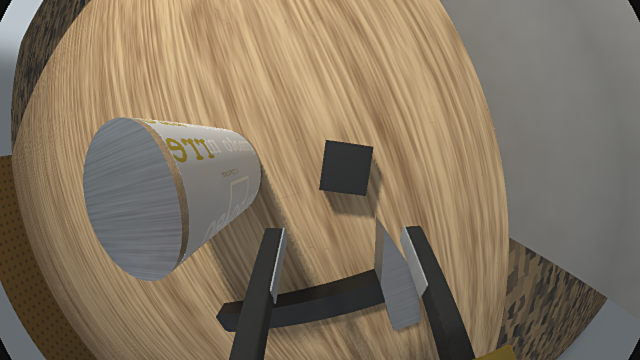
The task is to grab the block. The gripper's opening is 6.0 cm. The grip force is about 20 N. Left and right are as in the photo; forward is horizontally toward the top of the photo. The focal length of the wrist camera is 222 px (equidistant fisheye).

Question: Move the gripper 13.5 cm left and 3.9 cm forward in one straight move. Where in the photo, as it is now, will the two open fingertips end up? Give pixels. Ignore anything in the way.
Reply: (107, 164) and (161, 160)

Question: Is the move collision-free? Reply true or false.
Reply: false

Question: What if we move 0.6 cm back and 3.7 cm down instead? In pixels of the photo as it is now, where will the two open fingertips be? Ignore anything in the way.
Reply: (295, 222) and (383, 221)

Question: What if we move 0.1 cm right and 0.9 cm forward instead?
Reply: (287, 218) and (405, 216)

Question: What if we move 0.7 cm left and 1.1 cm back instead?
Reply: (273, 252) and (386, 251)

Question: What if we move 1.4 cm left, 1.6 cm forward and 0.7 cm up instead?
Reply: (251, 207) and (380, 207)
